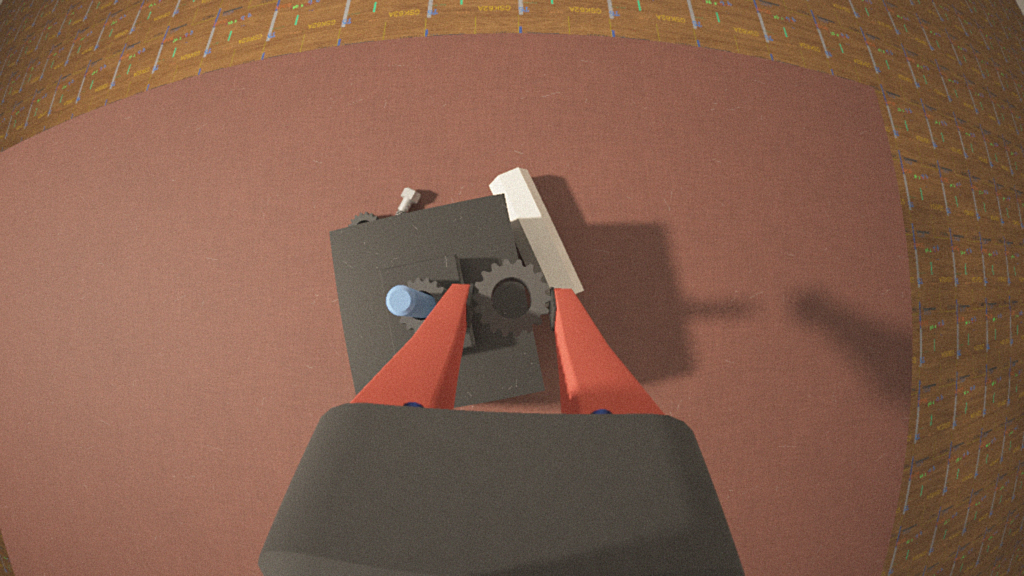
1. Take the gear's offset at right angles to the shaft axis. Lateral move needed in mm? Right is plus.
-43 mm

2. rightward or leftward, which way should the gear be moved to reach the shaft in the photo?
leftward
